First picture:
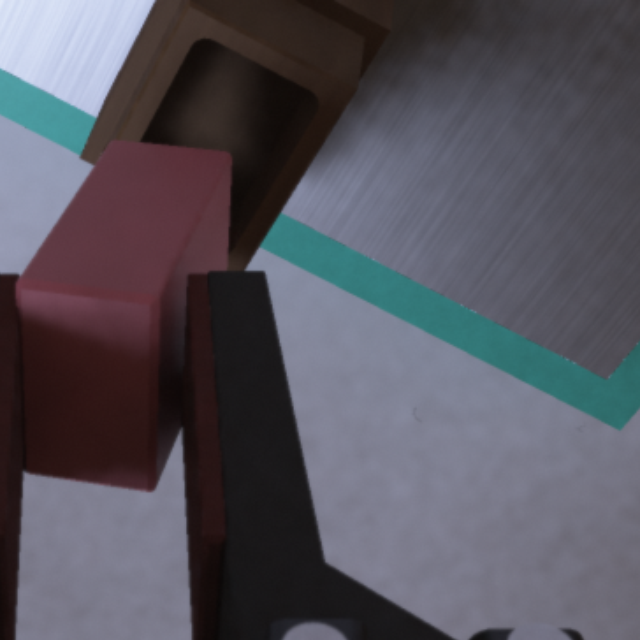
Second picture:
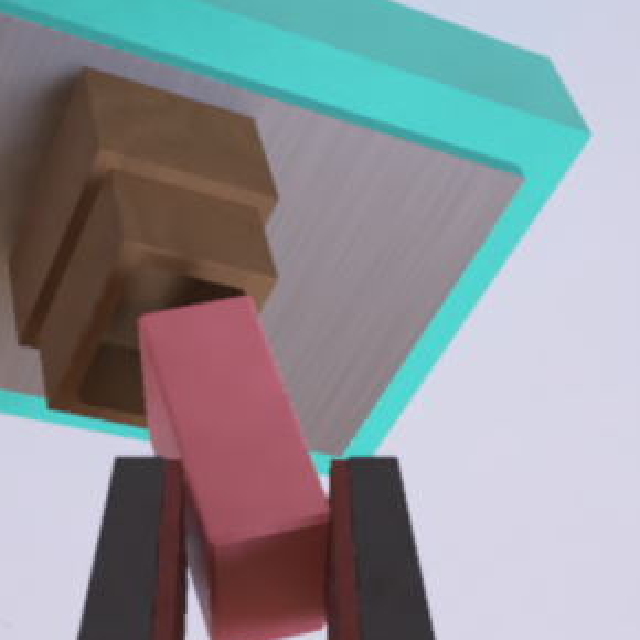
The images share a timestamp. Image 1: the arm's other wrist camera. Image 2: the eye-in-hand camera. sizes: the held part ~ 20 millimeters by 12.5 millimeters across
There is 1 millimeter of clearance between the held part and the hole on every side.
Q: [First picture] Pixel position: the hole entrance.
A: (212, 151)
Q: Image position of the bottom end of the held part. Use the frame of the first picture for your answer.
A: (169, 234)
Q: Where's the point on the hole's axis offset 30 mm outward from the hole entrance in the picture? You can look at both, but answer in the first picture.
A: (170, 298)
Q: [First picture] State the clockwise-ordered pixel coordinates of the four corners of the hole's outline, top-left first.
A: (198, 32), (325, 98), (226, 261), (107, 201)
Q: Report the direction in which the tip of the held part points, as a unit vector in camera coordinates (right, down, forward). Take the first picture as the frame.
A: [0.26, -0.52, 0.81]
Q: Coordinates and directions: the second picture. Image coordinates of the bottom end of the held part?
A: (196, 366)
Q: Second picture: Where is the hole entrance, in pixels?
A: (160, 348)
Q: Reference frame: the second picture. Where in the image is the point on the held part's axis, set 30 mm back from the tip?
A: (266, 574)
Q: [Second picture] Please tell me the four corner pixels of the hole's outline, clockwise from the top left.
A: (136, 262), (252, 291), (180, 423), (72, 402)
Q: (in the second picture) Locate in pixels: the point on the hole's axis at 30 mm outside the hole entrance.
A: (199, 536)
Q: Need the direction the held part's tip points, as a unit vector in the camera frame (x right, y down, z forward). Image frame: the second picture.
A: [-0.26, -0.79, 0.56]
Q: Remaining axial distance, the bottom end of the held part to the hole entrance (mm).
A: 9.3 mm
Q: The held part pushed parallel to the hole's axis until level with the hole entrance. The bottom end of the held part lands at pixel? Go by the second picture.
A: (184, 312)
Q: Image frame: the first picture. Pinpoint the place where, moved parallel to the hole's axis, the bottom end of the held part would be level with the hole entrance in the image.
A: (182, 192)
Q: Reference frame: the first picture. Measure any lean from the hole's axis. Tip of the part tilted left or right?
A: Right
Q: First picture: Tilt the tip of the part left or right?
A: Left
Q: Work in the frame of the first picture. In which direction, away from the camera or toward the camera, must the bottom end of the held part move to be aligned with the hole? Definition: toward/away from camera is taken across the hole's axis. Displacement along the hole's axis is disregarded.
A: toward
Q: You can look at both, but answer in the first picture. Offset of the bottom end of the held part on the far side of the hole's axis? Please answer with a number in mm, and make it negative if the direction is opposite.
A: +5.6
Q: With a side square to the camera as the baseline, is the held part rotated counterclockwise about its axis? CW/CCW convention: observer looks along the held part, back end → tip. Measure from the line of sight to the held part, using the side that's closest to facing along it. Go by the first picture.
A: yes
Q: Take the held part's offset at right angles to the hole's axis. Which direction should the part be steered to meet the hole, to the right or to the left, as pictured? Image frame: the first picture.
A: It should be steered to the right.
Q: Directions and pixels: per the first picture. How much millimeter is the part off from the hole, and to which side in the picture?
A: 1.9 mm to the left
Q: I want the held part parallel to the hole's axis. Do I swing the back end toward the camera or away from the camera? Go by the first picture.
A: away
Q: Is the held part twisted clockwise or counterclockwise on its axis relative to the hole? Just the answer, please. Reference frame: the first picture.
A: counterclockwise
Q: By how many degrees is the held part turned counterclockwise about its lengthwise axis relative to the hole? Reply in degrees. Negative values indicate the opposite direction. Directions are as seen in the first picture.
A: +26
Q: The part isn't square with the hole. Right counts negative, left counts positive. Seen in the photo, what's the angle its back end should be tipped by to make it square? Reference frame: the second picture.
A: 4°
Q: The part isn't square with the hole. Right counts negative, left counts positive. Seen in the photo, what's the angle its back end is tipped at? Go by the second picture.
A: -4°
